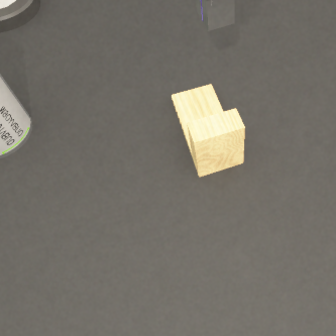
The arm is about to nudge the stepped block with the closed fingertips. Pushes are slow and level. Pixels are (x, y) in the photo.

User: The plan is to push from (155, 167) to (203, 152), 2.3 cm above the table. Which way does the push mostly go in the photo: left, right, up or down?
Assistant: right

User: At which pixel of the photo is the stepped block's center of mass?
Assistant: (211, 134)

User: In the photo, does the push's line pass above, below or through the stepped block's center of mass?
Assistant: Below it

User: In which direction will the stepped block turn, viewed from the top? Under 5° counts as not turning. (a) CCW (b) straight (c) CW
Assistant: a
